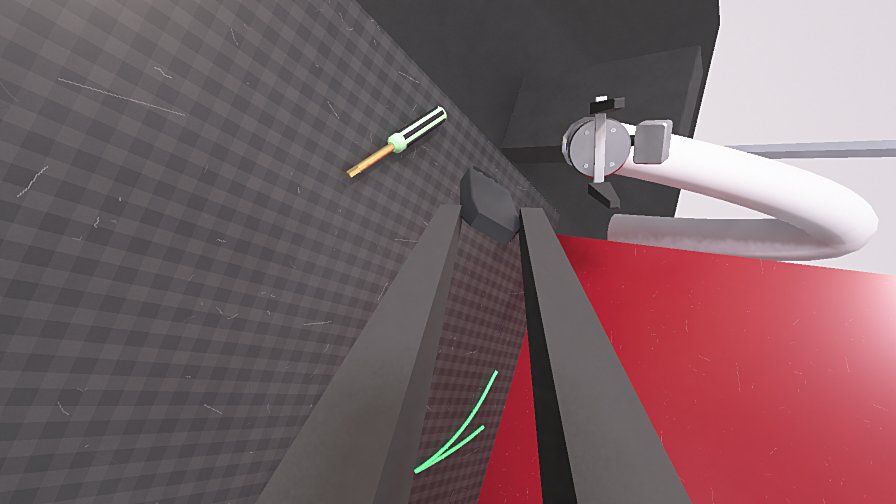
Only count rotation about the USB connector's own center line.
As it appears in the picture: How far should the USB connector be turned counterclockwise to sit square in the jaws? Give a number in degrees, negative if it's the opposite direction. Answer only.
31
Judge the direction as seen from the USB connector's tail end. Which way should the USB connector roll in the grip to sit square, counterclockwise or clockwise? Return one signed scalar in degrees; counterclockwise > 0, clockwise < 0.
31
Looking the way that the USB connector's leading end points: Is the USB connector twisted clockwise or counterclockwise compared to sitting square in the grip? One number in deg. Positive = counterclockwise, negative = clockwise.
-31
